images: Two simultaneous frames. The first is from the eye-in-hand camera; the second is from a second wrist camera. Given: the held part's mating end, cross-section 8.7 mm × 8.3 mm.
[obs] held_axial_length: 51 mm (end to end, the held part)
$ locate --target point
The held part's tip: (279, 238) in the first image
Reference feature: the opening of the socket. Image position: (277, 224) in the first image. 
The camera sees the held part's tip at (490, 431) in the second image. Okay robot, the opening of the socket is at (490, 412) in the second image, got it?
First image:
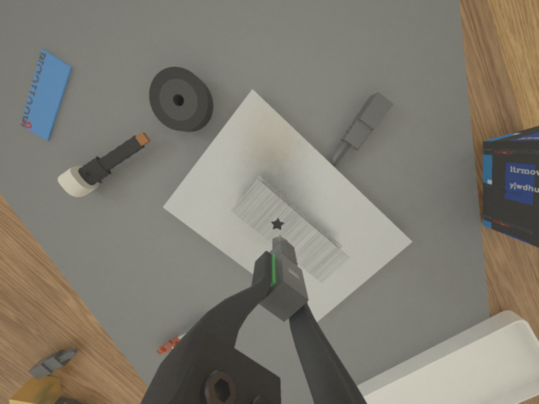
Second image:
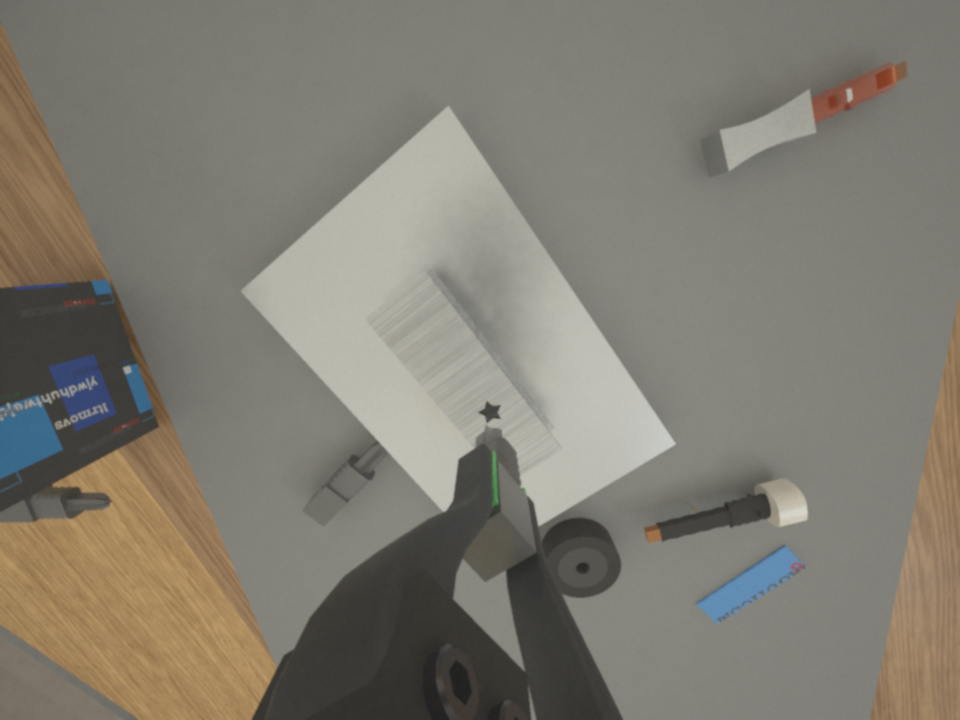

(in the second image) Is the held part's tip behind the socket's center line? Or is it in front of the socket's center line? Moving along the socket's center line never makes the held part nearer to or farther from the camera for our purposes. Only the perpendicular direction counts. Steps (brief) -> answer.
The second image: leading end at (490, 431), socket at (490, 412)
The first image: leading end at (279, 238), socket at (277, 224)
Let g be the gap along the axis, d the offset away from the second image's camera, and s the offset to the right in the second image
s ≈ -0.4 mm
In the second image it looks 6.4 mm out along the axis: 0.4 g + 0.92 d = 6.4
In the first image it looks 8.4 mm out along the axis: 0.37 g - 0.91 d + 0.16 s = 8.4
Solving: g = 19.3 mm, d = -1.4 mm
Answer: in front

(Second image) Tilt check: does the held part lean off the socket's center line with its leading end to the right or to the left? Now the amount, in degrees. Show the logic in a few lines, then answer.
Leading end at (490, 431)
50 mm back along its center line: (492, 543)
If it were straight, that would be at (492, 543)
The difference has a component of 0.0 px to the left
At about 4.89 px/mm, that's 0.0 / 4.89 = 0.0 mm
Its rear end leans asin(0.0 / 50) = 0° that way
Answer: 0 degrees

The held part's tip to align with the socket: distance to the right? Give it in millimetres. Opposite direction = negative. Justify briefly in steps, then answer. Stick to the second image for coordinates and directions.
Leading end at (490, 431), socket at (490, 412)
Gap along the axis ≈ 19.2 mm
Pushed straight in, it lands at (489, 408)
Its miss has a component of 1.1 px to the left
Scale that way ≈ 2.63 px/mm
Offset = 1.1 / 2.63 = 0.4 mm
Answer: 0.4

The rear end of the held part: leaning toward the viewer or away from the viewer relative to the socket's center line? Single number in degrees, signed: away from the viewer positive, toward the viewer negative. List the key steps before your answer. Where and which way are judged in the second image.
Leading end at (490, 431)
50 mm back along its center line: (492, 543)
If it were straight, that would be at (492, 543)
The difference has a component of 0.0 px away from the viewer
At about 4.02 px/mm, that's 0.0 / 4.02 = 0.0 mm
Its rear end leans asin(0.0 / 50) = 0° that way
Answer: 0

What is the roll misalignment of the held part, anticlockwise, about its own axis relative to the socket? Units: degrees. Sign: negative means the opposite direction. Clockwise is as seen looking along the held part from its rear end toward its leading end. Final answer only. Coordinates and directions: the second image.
0

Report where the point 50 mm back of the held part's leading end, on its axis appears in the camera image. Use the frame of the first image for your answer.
(283, 299)

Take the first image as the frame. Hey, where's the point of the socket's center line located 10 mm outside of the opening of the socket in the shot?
(277, 230)

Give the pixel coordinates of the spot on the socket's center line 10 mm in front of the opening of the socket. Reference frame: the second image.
(490, 423)

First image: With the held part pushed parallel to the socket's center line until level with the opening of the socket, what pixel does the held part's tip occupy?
(278, 226)

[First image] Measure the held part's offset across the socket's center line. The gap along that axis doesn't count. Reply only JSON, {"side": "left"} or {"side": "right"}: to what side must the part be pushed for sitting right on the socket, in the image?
{"side": "left"}

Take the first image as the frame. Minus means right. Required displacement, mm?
0.6 mm
